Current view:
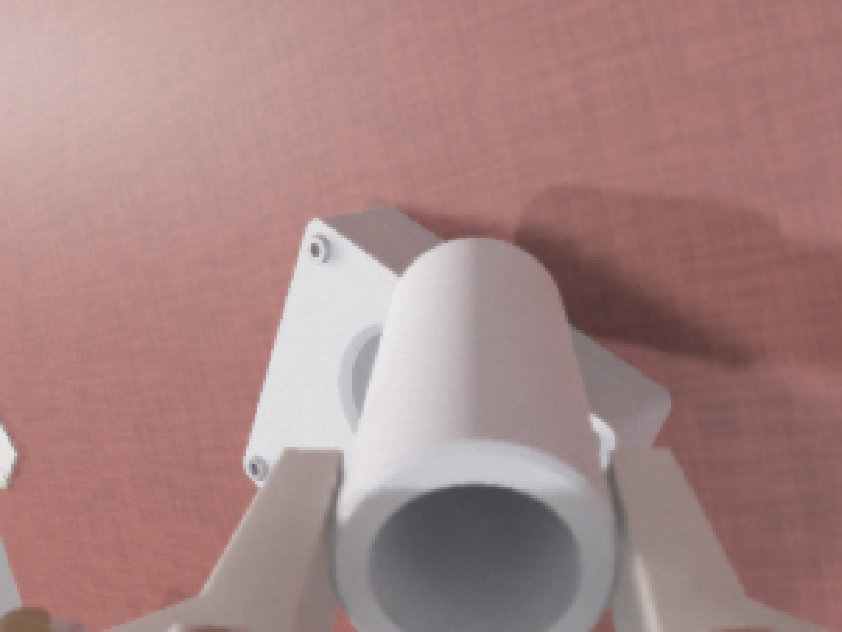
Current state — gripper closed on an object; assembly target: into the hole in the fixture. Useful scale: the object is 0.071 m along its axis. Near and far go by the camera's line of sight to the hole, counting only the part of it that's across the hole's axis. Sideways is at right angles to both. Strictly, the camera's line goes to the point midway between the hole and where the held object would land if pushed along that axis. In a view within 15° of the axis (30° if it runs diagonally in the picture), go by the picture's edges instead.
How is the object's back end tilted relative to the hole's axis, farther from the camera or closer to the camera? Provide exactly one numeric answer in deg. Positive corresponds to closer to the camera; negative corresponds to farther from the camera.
31
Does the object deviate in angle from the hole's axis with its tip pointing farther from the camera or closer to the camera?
Farther
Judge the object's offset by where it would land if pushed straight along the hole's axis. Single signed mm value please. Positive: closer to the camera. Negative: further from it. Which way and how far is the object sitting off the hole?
41
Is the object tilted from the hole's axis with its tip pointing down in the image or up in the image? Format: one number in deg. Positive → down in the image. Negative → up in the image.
-20
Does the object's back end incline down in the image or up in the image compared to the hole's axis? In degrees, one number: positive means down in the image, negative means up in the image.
20
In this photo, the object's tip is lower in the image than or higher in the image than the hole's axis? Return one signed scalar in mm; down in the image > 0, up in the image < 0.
-8
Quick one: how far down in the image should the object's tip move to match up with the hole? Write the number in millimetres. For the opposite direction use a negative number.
8
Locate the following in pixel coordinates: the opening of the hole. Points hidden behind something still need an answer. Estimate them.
[397, 402]
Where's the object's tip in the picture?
[476, 322]
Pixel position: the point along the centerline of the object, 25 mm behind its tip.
[476, 384]
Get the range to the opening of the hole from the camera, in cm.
19.8 cm
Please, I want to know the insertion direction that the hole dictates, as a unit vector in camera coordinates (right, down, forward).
[0.64, -0.13, 0.76]
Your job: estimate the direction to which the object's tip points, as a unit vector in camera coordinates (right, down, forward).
[0.06, -0.23, 0.97]
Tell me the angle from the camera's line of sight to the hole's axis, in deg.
45
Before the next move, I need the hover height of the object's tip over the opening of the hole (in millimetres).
16
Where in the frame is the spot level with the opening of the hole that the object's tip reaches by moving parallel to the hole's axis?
[530, 301]
